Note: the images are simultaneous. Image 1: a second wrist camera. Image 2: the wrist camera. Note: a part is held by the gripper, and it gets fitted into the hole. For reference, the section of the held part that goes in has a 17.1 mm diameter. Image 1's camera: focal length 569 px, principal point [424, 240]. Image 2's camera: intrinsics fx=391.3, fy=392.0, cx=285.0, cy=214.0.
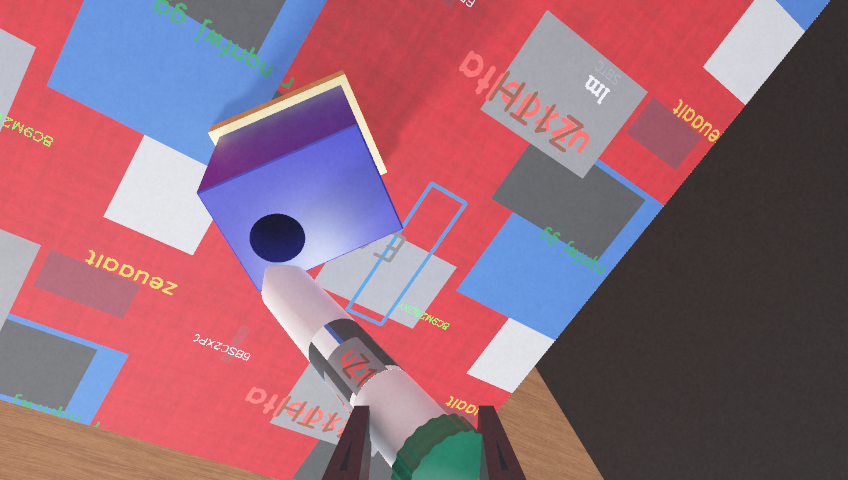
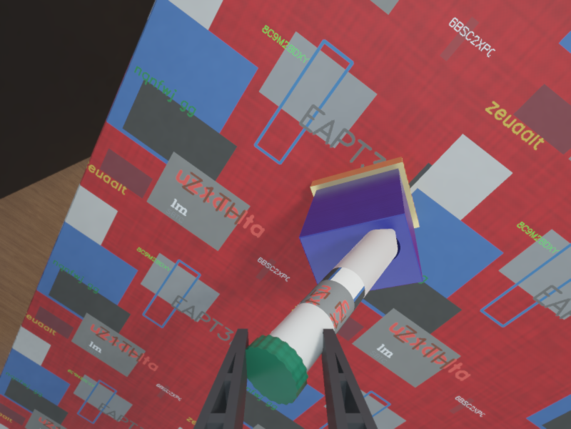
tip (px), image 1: [270, 270]
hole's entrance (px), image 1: [277, 238]
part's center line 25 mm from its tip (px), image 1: [297, 301]
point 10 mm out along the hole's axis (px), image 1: [277, 251]
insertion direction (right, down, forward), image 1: [-0.21, -0.43, 0.88]
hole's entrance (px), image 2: [381, 247]
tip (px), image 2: [391, 232]
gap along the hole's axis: 2.6 mm
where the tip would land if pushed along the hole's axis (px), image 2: [391, 230]
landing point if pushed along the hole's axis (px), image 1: [270, 266]
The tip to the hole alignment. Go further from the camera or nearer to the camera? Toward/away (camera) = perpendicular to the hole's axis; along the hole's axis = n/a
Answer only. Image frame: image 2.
further
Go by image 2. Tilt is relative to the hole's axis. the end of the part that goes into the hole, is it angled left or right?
right
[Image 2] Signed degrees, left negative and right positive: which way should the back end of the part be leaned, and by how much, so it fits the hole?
+21°
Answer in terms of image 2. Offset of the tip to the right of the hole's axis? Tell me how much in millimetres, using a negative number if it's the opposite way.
5.1
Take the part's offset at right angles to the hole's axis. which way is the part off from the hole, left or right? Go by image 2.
right
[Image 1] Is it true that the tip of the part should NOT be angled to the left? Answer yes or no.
yes
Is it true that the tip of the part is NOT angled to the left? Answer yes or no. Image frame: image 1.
no
